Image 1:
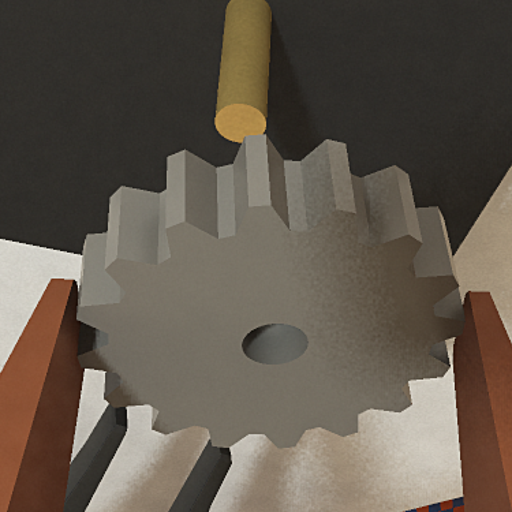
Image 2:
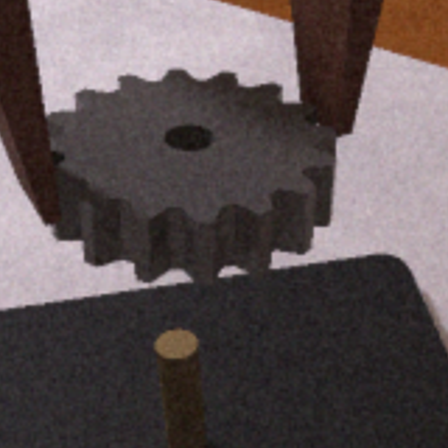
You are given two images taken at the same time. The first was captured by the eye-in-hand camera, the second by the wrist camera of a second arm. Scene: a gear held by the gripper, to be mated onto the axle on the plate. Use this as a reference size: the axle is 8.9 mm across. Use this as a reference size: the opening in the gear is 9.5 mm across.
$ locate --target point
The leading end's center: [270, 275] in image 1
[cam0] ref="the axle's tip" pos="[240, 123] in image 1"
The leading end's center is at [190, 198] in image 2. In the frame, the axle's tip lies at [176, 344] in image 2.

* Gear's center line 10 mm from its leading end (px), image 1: [273, 326]
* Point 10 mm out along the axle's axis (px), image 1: [237, 162]
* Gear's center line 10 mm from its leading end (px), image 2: [189, 153]
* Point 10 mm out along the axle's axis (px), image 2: [172, 309]
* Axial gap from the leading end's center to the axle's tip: 0.0355 m
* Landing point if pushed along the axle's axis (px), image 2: [201, 331]
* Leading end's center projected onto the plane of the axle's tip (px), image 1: [276, 120]
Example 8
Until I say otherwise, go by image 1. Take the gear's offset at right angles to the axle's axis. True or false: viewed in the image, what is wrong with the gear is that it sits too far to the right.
True
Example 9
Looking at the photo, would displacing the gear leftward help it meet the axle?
Yes
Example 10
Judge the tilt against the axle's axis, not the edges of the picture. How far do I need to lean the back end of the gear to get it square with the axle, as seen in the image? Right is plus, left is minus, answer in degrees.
-5°
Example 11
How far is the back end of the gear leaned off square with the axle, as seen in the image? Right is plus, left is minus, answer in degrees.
5°
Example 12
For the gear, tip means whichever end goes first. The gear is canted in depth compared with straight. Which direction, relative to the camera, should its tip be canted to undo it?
Toward the camera
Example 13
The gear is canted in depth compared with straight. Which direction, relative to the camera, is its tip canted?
Away from the camera
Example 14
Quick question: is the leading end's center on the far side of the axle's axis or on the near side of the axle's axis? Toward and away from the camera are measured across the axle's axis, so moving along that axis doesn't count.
Near side
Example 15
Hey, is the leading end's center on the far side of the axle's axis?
No
